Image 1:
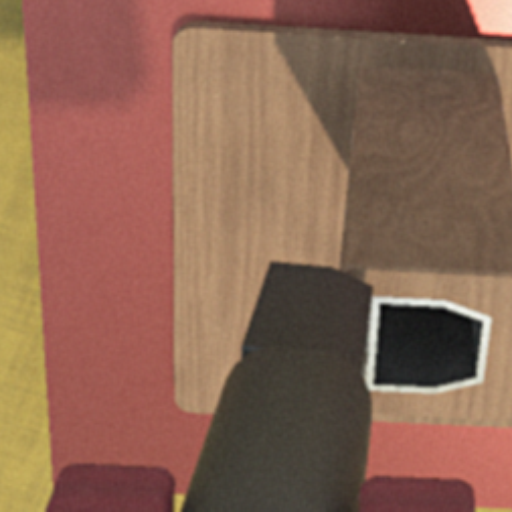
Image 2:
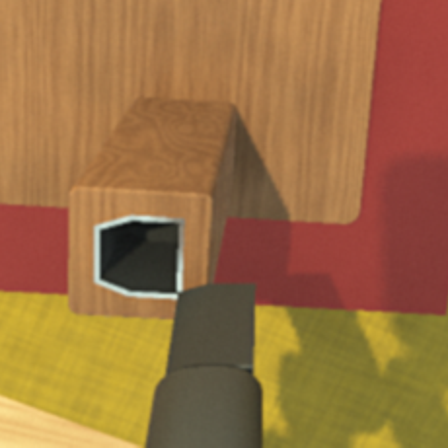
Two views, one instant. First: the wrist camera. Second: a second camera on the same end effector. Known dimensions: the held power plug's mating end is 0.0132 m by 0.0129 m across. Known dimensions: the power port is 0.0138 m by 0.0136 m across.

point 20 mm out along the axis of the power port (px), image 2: (101, 346)
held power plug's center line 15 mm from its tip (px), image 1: (296, 414)
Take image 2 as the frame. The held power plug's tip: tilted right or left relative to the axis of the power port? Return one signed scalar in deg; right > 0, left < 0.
-6.2
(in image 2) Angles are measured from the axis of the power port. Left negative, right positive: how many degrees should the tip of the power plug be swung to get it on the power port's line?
6.2°
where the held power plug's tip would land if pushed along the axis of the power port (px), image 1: (321, 296)
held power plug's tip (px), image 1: (319, 315)
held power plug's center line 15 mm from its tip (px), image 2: (208, 399)
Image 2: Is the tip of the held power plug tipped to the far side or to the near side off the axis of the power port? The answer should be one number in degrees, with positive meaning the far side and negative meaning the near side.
-10.8
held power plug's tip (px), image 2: (216, 310)
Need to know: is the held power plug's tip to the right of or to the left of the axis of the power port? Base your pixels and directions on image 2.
right
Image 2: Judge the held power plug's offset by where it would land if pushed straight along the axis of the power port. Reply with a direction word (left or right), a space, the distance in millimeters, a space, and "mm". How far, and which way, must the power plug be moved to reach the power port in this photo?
left 15.3 mm
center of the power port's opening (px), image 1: (428, 347)
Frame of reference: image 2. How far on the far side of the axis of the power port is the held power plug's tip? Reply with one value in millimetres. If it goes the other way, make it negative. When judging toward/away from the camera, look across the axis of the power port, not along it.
4.2
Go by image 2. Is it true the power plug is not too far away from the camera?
No
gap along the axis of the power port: 2.7 mm
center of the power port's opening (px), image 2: (138, 256)
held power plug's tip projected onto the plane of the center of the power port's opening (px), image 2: (218, 299)
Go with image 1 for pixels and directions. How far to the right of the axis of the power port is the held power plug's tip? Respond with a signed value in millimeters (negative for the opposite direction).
-13.9
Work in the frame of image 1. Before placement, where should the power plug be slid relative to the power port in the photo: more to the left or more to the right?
It should be slid more to the right.
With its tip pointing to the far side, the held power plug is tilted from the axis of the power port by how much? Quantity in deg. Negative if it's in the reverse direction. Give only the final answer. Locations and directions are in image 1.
12.0
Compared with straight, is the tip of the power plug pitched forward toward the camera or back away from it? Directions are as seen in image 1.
The tip is pitched back away from the camera.
